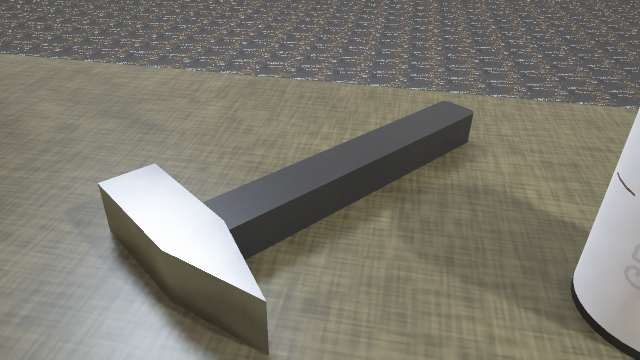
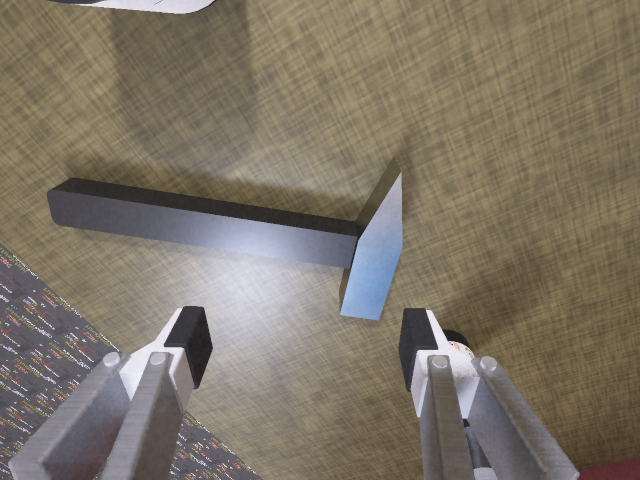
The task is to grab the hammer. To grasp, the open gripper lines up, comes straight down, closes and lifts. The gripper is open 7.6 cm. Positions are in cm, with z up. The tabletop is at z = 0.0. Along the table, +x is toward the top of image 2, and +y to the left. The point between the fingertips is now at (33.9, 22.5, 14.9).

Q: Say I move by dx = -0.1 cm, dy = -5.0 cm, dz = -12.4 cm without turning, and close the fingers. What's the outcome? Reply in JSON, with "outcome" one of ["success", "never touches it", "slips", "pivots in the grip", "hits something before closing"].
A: {"outcome": "pivots in the grip"}
